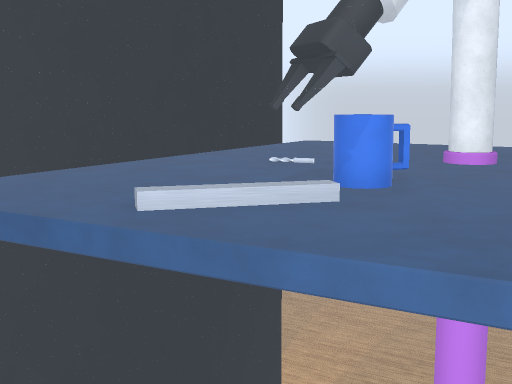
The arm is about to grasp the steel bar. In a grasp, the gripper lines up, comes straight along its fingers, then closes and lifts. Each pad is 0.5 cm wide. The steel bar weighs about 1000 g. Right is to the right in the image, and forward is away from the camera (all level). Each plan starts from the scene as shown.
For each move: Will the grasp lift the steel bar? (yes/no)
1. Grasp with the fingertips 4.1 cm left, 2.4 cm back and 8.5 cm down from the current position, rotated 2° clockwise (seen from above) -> yes
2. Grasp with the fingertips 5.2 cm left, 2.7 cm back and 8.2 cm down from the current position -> yes
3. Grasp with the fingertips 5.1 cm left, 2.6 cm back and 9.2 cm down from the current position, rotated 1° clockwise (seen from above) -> yes
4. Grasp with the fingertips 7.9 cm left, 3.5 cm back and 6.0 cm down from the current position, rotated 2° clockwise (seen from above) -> no
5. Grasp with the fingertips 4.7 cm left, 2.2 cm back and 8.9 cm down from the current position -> yes
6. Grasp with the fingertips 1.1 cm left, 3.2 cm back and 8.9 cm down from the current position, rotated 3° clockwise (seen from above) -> no
